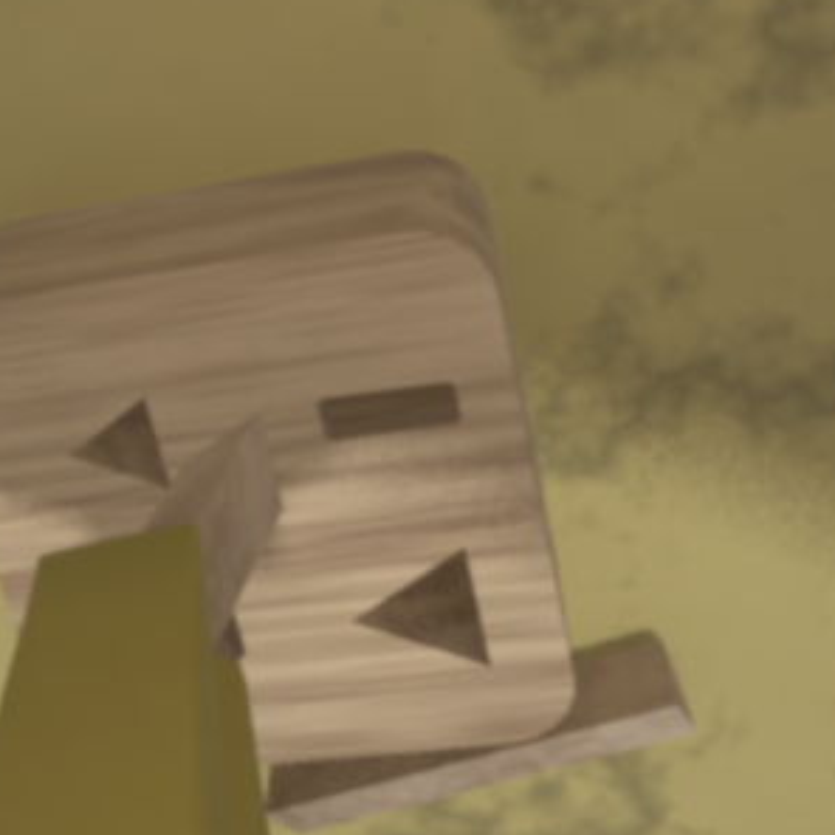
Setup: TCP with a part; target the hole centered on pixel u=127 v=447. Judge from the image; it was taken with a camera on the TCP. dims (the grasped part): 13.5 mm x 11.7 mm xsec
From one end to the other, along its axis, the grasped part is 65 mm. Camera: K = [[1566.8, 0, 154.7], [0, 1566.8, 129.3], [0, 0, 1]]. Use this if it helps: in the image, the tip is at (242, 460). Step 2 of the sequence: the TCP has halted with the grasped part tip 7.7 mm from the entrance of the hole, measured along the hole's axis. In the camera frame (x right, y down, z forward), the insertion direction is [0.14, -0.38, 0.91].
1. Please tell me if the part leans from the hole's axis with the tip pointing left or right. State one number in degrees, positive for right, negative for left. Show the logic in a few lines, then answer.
Tip at (242, 460)
10 mm back along its center line: (219, 501)
If it were straight, that would be at (234, 508)
The difference has a component of 16.6 px left
At about 8.51 px/mm, that's 16.6 / 8.51 = 2.0 mm
Its rear end leans asin(2.0 / 10) = 12° that way, so its tip points right
Answer: 12

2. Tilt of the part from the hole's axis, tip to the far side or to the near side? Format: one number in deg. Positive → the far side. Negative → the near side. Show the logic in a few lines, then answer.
Tip at (242, 460)
10 mm back along its center line: (219, 501)
If it were straight, that would be at (234, 508)
The difference has a component of 2.8 px to the near side
At about 7.02 px/mm, that's 2.8 / 7.02 = 0.4 mm
Its rear end leans asin(0.4 / 10) = 2° that way, so its tip points to the far side
Answer: 2

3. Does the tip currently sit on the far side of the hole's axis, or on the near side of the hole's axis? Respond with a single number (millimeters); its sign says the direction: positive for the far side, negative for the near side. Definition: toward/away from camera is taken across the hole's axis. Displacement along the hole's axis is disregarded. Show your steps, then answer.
Tip at (242, 460), hole at (127, 447)
Gap along the axis ≈ 7.7 mm
Pushed straight in, it lands at (248, 426)
Its miss has a component of 48.6 px to the near side
Scale that way ≈ 6.5 px/mm
Offset = 48.6 / 6.5 = 7.5 mm
Answer: -7.5

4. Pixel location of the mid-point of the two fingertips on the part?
(145, 613)

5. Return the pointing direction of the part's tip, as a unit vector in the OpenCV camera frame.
[0.32, -0.29, 0.90]

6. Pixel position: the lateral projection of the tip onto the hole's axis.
(118, 481)
